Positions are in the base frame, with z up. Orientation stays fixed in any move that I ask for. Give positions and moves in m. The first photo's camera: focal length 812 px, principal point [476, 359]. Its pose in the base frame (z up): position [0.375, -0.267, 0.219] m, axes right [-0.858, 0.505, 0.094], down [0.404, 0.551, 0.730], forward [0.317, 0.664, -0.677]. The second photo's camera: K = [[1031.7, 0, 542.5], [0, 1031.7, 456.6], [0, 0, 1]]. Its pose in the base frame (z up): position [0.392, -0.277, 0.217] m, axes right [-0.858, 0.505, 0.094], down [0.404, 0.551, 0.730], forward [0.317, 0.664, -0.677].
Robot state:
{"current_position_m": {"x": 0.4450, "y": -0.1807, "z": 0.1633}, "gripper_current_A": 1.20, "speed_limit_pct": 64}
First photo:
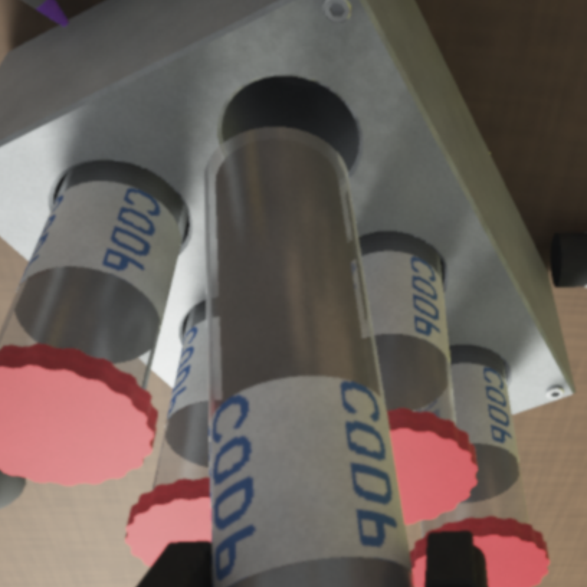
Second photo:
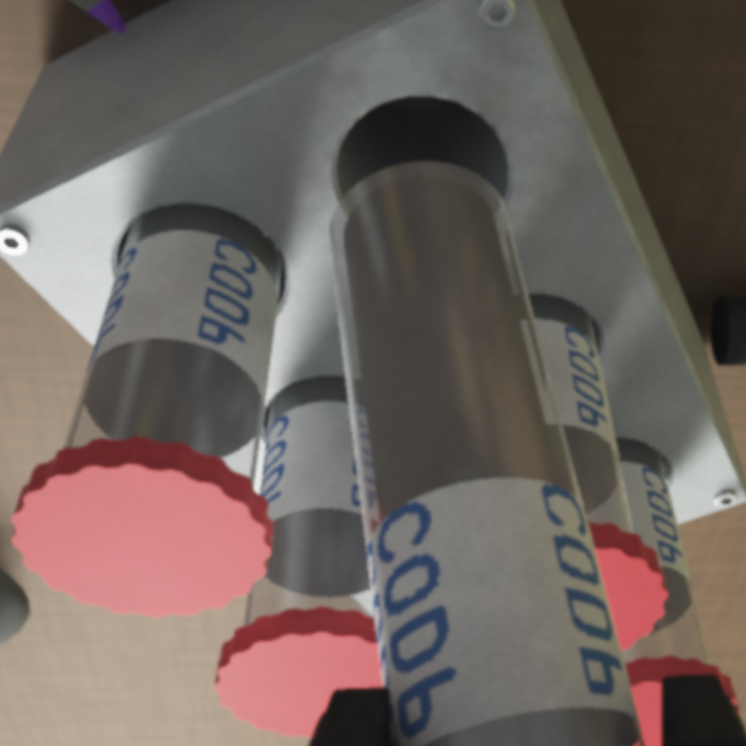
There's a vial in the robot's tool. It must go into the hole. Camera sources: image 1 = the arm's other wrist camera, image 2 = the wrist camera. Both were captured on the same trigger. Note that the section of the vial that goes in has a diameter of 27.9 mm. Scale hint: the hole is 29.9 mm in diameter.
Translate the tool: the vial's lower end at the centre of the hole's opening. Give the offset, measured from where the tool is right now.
{"x": 0.0018, "y": 0.0044, "z": -0.0219}
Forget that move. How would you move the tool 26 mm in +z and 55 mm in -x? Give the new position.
{"x": 0.3900, "y": -0.1807, "z": 0.1893}
